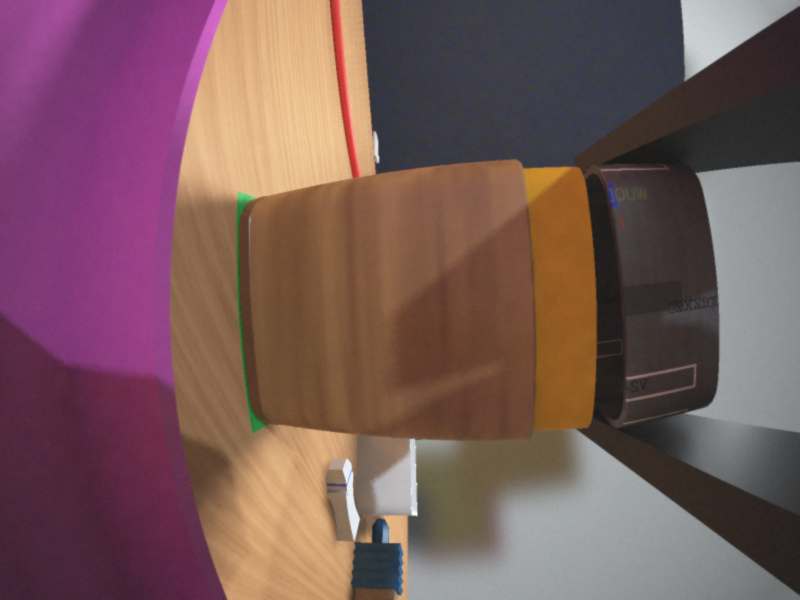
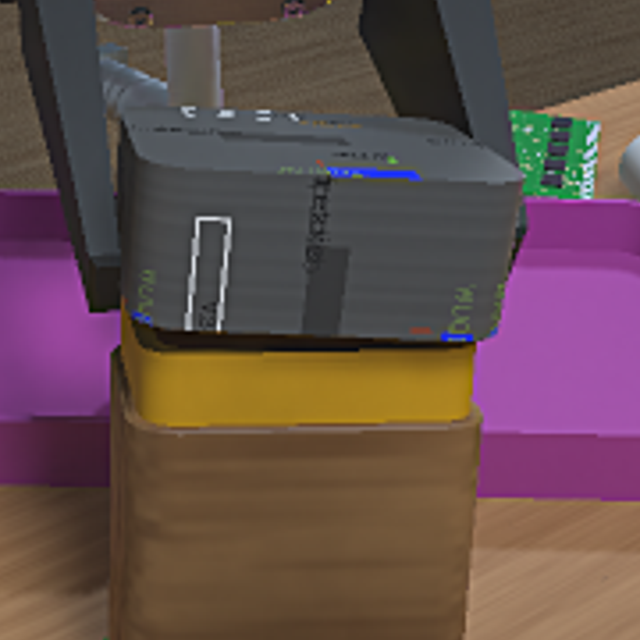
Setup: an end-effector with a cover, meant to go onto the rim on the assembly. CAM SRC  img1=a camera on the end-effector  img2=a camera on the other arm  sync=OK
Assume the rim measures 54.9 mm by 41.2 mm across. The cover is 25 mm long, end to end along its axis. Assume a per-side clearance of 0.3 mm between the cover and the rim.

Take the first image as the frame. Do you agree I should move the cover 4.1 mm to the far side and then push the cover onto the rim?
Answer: No. That move goes the wrong way. Swing the cover's rear end 4° toward the bottom of the picture and 3° to the near side, pivoting on its leading end. Move the cover 4.1 mm to the near side. Then slide it straight on.
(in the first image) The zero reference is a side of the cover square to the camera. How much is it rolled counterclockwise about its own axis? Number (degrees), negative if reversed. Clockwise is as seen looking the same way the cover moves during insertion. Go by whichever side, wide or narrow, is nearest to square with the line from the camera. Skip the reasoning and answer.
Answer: 3
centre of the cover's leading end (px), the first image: (589, 297)
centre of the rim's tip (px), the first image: (572, 297)
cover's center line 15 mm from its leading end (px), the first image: (638, 291)
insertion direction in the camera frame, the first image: [-0.96, 0.04, 0.26]
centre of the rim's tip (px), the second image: (287, 311)
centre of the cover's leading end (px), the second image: (291, 287)
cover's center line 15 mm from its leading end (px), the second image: (301, 201)
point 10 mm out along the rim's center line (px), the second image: (289, 255)
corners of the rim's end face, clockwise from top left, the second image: (118, 280), (409, 275), (488, 348), (141, 355)
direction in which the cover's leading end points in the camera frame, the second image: [-0.05, 0.95, 0.31]
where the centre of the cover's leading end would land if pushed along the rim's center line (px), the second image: (290, 319)
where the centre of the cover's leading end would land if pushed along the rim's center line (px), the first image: (568, 298)
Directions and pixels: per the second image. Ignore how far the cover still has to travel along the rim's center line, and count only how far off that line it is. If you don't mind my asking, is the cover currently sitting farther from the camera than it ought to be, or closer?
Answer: closer
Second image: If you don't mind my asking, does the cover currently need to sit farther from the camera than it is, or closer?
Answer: farther
